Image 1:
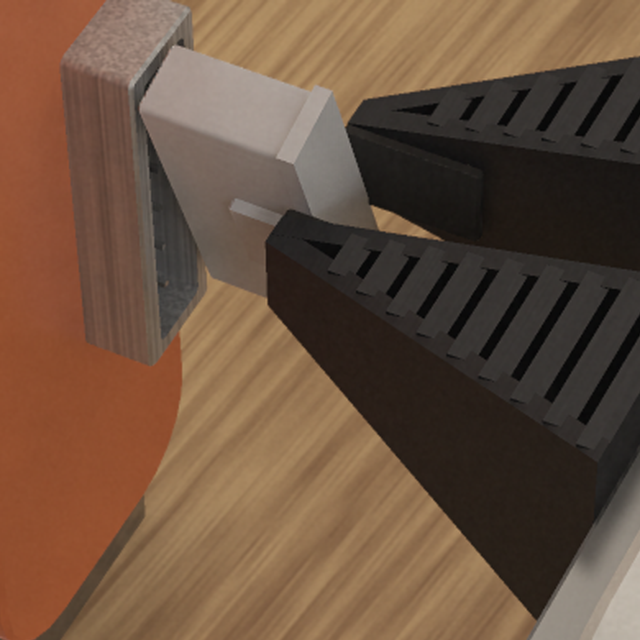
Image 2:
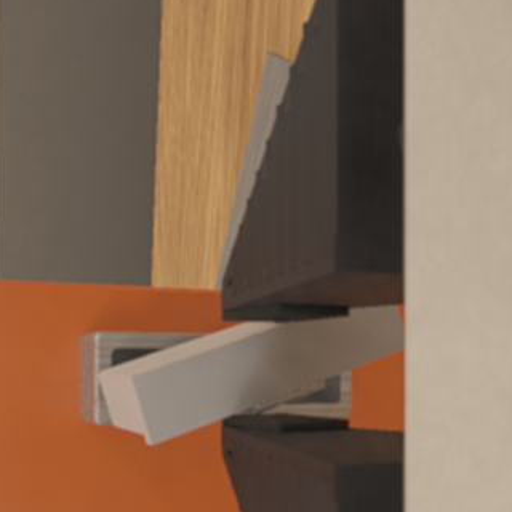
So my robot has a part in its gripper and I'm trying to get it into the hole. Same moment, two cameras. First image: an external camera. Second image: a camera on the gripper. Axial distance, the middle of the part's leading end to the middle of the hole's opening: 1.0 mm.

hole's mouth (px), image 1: (172, 193)
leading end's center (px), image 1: (192, 165)
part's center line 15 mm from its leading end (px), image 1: (315, 209)
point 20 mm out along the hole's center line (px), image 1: (338, 252)
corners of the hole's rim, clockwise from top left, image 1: (183, 34), (198, 290), (161, 343), (143, 87)
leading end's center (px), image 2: (223, 359)
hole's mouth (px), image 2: (233, 377)
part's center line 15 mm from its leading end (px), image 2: (267, 360)
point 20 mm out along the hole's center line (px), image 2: (297, 379)
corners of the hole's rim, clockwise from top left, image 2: (111, 347), (340, 350), (340, 403), (111, 408)
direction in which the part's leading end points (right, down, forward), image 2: [-0.41, -0.02, 0.91]
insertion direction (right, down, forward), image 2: [-0.42, 0.00, 0.91]
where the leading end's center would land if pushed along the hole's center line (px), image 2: (220, 359)
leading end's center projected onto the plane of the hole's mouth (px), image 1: (183, 162)
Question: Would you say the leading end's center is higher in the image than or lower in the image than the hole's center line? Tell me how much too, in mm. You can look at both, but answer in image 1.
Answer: higher, 3.6 mm
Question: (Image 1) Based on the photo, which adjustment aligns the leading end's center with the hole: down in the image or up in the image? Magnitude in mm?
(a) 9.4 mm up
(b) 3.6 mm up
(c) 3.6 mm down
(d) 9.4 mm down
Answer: c
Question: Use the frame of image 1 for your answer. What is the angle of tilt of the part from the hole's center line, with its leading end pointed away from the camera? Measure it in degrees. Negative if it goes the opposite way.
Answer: 1
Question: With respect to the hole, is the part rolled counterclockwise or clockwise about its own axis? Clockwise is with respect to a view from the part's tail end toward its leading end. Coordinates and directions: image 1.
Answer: counterclockwise
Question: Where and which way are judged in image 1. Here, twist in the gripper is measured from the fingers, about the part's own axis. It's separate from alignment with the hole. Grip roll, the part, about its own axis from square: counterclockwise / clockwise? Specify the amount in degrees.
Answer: counterclockwise, 18°
